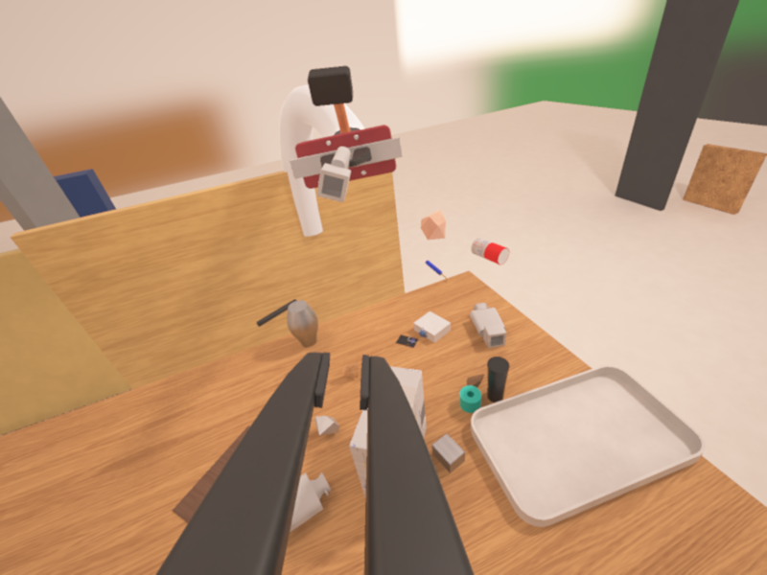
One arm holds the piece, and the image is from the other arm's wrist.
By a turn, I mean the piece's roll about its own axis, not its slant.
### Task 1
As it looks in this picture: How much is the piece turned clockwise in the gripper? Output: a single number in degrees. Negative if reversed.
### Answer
25
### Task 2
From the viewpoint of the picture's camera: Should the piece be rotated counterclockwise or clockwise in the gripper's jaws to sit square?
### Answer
counterclockwise
